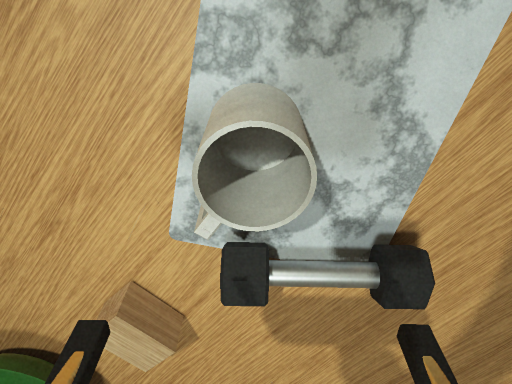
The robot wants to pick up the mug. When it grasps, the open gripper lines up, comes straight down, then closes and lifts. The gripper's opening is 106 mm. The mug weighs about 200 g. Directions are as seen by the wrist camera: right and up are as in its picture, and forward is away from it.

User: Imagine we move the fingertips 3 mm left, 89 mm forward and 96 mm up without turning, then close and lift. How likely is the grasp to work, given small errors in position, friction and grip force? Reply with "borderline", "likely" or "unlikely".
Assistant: unlikely

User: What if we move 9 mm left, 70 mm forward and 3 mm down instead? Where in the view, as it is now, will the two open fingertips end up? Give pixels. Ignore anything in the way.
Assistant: [143, 285] and [332, 288]

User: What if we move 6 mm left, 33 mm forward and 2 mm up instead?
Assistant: [126, 294] and [357, 297]

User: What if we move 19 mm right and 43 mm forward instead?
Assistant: [184, 293] and [401, 296]

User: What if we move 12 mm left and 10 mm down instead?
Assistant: [77, 353] and [364, 357]
